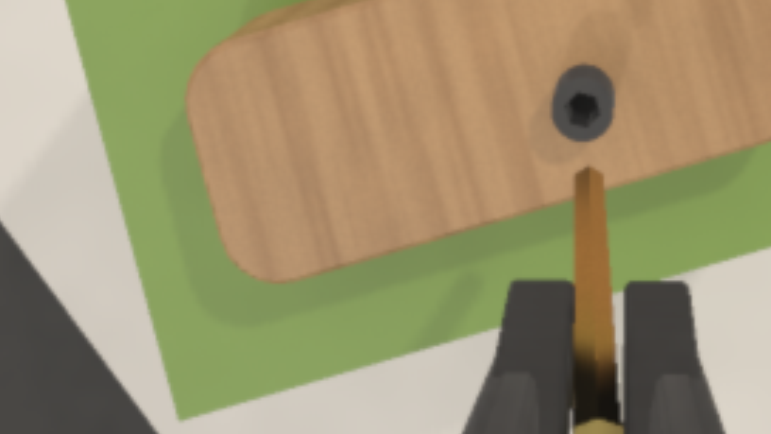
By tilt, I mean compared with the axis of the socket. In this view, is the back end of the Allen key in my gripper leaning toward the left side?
No

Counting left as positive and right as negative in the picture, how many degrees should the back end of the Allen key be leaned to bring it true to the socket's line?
3°

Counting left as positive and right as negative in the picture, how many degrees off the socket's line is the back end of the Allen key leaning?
-3°

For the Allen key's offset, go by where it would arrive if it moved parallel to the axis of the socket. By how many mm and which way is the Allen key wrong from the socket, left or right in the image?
2.0 mm right

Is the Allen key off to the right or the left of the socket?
It's off to the right.

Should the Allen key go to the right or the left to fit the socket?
It should go to the left.

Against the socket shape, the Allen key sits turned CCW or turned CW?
CW

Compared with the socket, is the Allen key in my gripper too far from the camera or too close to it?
It's too far from the camera.

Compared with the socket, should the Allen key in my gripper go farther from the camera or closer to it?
It should go closer to the camera.

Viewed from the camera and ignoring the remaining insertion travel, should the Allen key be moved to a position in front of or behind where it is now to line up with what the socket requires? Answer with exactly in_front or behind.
in_front

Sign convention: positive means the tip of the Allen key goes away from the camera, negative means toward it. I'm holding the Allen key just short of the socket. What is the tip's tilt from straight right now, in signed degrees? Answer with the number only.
4

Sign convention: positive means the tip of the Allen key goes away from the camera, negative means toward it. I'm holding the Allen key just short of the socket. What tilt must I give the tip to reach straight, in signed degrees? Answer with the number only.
-4

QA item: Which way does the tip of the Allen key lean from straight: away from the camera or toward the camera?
The tip leans 4° away from the camera.
